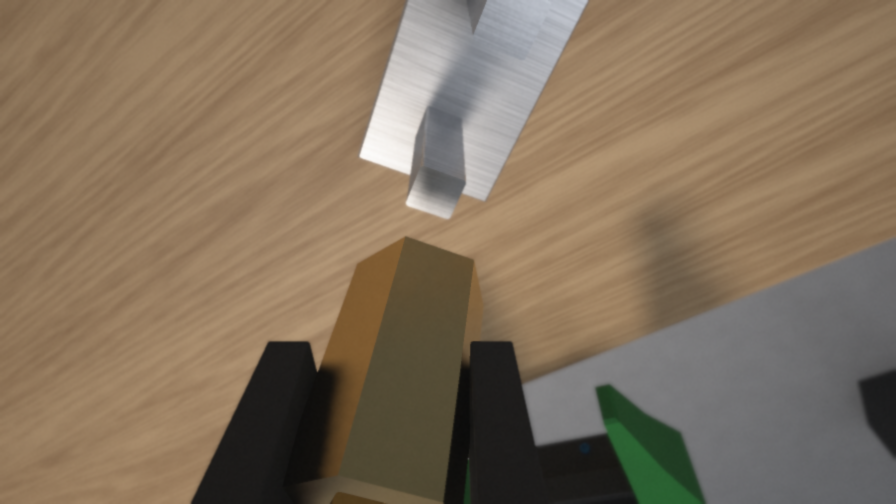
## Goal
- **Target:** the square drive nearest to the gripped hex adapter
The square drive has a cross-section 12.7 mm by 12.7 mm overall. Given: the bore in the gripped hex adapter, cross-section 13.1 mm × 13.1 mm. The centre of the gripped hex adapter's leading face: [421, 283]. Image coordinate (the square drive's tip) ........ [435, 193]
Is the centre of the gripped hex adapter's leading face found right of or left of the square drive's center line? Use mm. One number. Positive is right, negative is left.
-2
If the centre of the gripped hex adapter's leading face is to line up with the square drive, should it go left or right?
Right
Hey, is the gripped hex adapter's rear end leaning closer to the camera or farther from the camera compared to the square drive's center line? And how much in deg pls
Farther, 9°
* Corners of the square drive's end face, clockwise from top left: [421, 164], [467, 181], [449, 219], [405, 204]
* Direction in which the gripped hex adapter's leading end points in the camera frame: [0.13, -0.71, 0.69]
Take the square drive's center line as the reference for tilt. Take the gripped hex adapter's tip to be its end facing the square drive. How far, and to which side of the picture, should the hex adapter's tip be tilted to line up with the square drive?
7° to the left
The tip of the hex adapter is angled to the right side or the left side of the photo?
It is angled to the right side.
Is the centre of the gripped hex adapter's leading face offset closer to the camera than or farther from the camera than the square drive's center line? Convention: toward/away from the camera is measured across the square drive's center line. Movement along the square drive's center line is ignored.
Farther
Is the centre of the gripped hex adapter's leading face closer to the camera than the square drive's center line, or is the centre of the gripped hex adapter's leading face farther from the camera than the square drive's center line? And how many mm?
Farther, 8 mm
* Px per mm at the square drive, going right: 3.8
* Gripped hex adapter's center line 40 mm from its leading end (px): [382, 462]
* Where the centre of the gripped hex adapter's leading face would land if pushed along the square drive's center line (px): [426, 219]
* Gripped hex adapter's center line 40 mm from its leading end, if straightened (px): [411, 446]
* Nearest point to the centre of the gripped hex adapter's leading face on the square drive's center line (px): [433, 255]
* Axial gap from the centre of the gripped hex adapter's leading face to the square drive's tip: 27 mm
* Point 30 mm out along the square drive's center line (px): [432, 263]
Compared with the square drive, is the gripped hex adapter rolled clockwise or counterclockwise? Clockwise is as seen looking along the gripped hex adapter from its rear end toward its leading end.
Counterclockwise
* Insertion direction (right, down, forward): [0.00, -0.60, 0.80]
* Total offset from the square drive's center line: 9 mm
